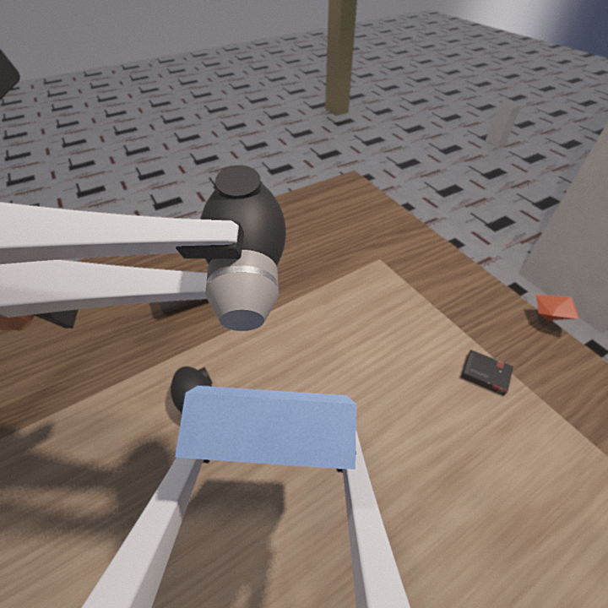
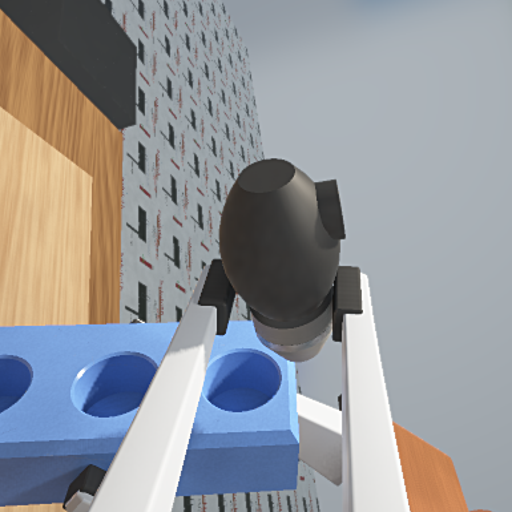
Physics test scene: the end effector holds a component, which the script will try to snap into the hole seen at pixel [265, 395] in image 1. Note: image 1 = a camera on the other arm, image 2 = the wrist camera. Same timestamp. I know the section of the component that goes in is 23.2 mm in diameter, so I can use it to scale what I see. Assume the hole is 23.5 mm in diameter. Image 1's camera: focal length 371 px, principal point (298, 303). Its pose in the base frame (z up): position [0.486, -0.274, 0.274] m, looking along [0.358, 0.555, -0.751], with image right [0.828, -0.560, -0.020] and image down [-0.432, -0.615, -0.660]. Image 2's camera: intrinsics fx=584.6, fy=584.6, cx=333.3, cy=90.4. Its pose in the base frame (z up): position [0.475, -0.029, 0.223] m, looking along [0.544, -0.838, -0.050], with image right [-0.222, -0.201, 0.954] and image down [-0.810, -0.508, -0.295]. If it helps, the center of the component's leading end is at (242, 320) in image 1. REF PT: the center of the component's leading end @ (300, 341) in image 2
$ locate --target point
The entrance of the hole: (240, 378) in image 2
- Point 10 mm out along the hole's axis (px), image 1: (267, 365)
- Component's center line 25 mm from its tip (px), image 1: (243, 257)
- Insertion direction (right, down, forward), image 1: [-0.06, 0.94, -0.35]
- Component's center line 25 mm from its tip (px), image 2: (287, 276)
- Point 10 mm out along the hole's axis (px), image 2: (241, 351)
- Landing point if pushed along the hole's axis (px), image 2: (297, 396)
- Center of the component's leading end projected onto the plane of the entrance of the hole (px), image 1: (234, 387)
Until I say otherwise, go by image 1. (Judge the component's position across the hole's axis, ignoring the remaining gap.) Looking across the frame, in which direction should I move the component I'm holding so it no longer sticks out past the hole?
To the right.
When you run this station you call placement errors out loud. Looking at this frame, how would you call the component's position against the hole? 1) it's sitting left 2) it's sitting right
1
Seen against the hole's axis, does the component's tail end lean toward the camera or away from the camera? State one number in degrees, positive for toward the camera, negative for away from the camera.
-12
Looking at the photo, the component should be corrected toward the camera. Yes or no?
No
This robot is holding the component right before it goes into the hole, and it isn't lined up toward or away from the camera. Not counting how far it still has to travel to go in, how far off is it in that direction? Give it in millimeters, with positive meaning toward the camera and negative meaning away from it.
+16 mm
